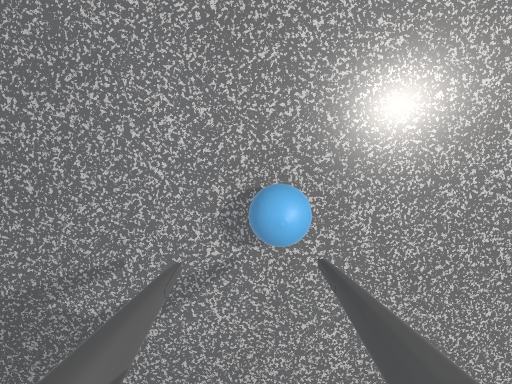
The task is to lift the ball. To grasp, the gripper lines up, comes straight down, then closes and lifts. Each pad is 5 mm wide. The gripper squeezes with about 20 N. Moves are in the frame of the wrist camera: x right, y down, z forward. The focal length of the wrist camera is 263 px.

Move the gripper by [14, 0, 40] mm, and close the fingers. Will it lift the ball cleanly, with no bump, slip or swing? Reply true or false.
false
